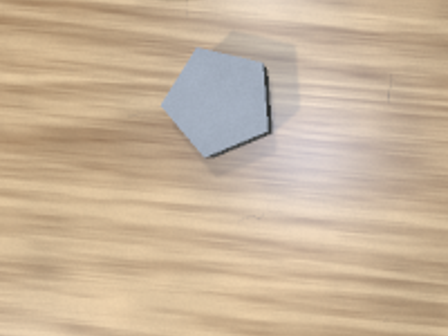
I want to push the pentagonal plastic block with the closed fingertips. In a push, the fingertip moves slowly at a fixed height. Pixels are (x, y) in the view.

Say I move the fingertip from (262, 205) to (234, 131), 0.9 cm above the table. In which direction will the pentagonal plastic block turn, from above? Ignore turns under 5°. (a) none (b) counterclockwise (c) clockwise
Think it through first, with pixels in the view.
In the view, it goes mostly up.
The center of mass is at (222, 103).
The push's line passes through the center of mass.
Pushing up, through the center of mass, slides it with almost no turn.
Answer: a
